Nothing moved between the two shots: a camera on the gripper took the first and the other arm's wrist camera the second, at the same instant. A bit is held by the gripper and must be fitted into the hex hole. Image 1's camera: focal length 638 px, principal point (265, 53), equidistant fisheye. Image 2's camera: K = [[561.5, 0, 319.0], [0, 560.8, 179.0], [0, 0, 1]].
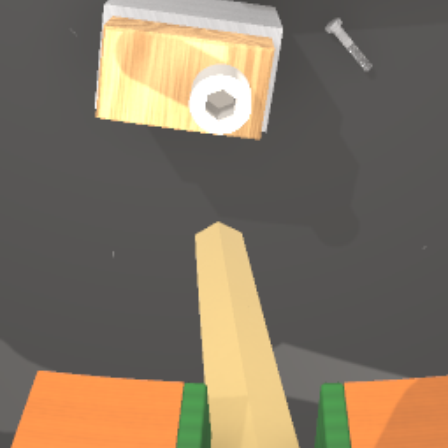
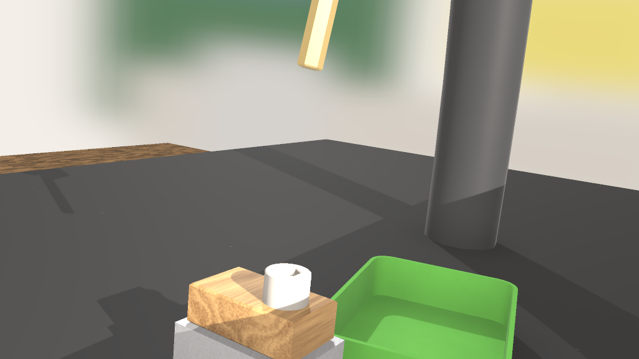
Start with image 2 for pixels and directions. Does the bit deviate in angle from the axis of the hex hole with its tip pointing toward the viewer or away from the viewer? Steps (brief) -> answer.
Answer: If it were straight, the bit would be seen about 90° from end-on
It's seen about 97° from end-on
Its tail end leans 97 - 90 = 7° away from the viewer, so its tip points toward the viewer
Answer: Toward
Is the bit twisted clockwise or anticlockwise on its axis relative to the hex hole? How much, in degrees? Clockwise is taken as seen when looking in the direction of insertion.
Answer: Anticlockwise, 9 degrees
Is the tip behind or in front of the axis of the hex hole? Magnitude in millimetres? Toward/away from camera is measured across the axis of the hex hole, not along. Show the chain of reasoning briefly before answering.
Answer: Image 2: tip at (309, 68), hex hole at (288, 271)
Image 1: tip at (218, 245), hex hole at (220, 105)
Let g be the gap along the axis, d the offset away from image 2's camera, and s the offset to the right in image 2
s ≈ 0.9 mm
In image 2 it looks 75.3 mm out along the axis: 0.94 g + 0.35 d = 75.3
In image 1 it looks 25.6 mm out along the axis: 0.33 g - 0.82 d - 0.47 s = 25.6
Solving: g = 79.9 mm, d = 0.4 mm
Answer: Behind, 0.4 mm
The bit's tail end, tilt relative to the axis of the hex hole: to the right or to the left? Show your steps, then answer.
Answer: Tip at (309, 68)
20 mm back along its center line: (321, 15)
If it were straight, that would be at (314, 13)
The difference has a component of 7.3 px to the right
At about 2.71 px/mm, that's 7.3 / 2.71 = 2.7 mm
Its tail end leans asin(2.7 / 20) = 8° that way, so its tip points to the left
Answer: Right
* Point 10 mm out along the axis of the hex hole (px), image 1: (219, 116)
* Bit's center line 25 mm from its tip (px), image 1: (228, 308)
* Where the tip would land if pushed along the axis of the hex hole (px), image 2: (290, 271)
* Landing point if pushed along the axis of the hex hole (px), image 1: (222, 103)
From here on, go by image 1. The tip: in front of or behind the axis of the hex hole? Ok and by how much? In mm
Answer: In front, 0.5 mm
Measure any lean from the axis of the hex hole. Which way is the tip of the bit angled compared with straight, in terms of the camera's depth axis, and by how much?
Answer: Away from the camera, 9°
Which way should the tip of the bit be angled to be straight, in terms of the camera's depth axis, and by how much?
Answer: Toward the camera, 9°
